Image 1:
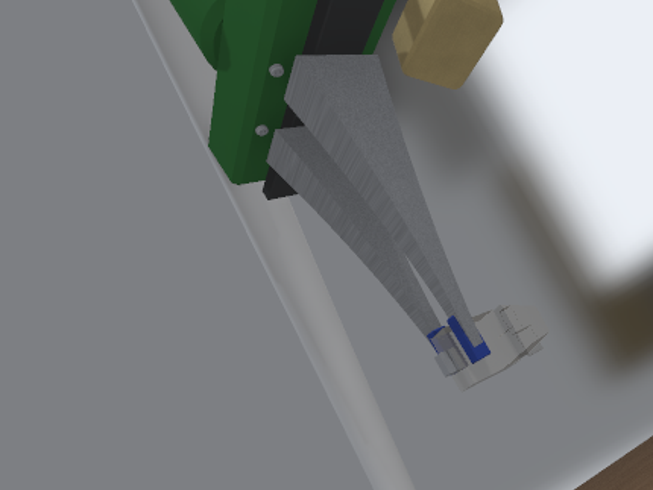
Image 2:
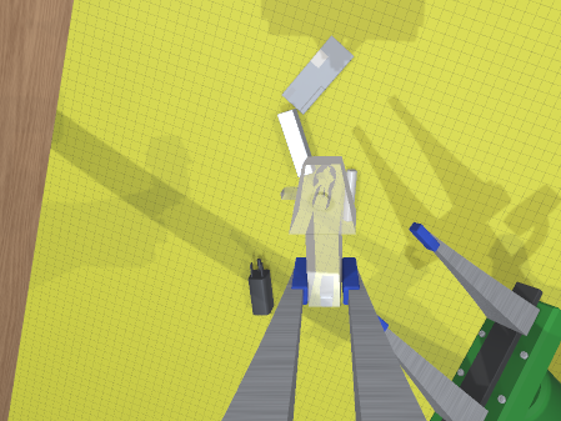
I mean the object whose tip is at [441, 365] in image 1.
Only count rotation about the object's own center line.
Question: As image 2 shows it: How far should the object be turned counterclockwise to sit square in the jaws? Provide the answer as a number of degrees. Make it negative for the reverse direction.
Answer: 4

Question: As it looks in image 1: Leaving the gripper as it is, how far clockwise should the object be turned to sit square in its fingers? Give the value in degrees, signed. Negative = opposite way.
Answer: 4

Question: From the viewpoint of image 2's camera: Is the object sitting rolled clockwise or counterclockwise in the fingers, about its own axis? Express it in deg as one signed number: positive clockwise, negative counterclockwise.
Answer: 4

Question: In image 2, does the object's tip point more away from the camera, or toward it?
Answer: away
